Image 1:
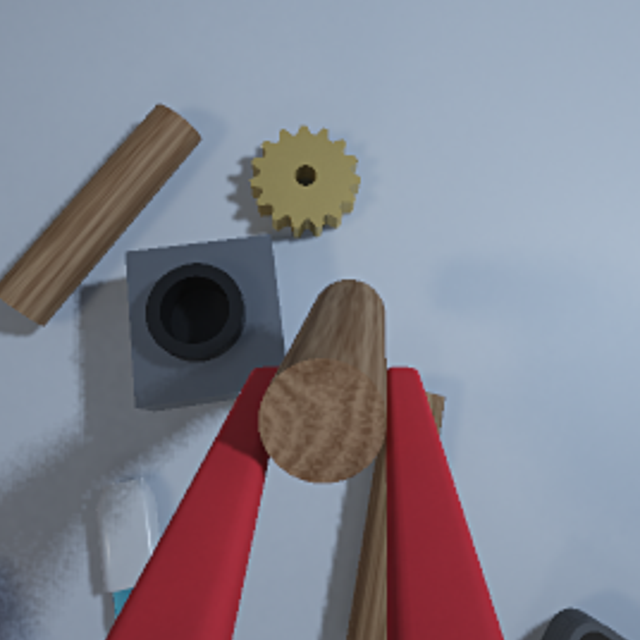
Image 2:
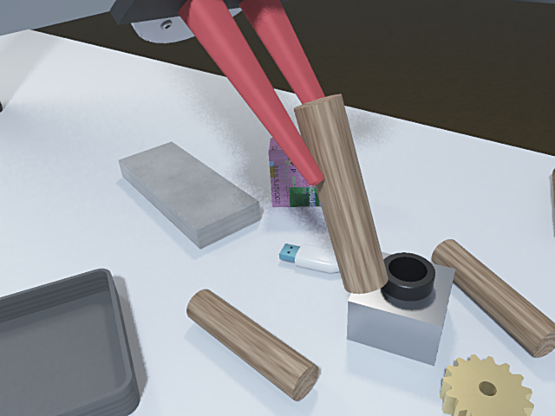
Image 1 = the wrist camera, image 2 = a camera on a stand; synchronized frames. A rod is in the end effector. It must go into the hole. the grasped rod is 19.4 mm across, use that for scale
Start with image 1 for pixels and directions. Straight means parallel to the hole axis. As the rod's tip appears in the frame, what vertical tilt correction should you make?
Tip tilted down
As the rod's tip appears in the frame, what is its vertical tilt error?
Tip tilted up
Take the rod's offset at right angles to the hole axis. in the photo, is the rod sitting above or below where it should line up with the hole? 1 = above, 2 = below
2
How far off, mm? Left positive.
-43 mm
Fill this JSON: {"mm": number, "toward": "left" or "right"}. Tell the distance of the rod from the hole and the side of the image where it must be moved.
{"mm": 43, "toward": "left"}
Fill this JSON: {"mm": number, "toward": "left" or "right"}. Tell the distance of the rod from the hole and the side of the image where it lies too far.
{"mm": 43, "toward": "right"}
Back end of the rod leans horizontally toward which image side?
Left
